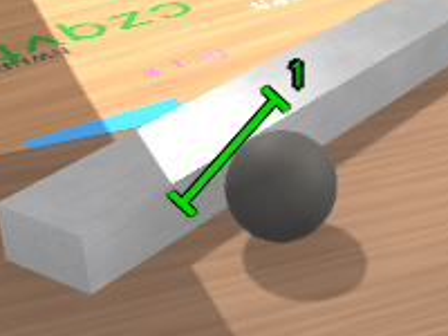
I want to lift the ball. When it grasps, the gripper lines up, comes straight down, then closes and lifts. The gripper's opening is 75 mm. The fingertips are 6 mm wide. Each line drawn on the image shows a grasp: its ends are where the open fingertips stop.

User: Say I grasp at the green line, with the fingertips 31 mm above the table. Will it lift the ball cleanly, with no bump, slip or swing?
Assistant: No
